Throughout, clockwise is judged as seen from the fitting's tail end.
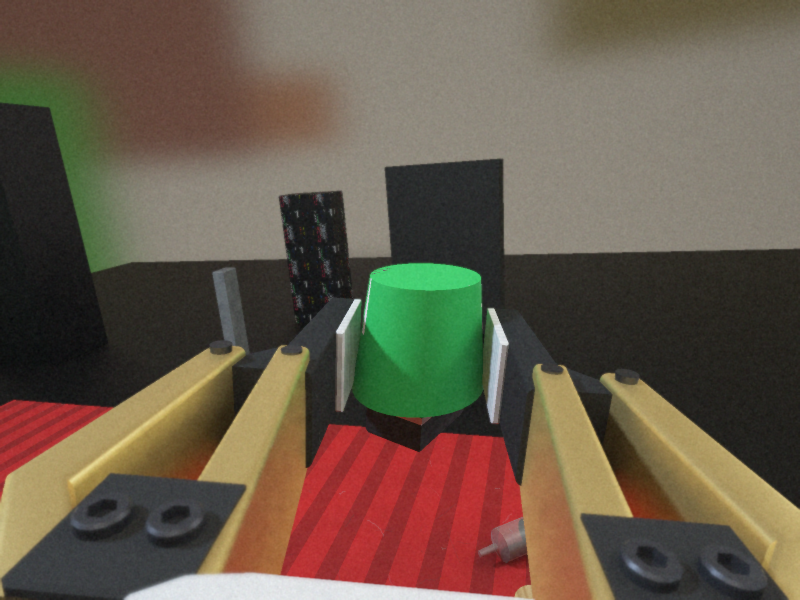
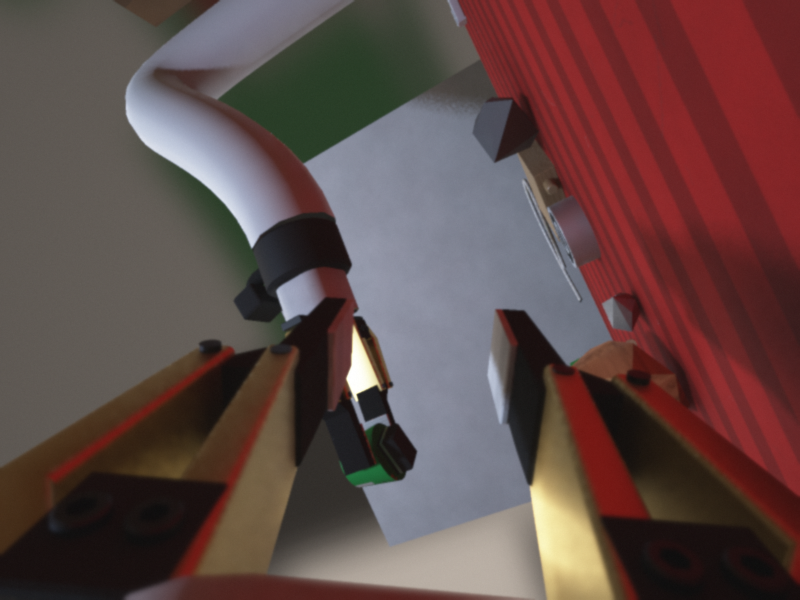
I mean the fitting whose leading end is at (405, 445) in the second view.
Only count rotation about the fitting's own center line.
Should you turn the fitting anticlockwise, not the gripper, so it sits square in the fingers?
Yes
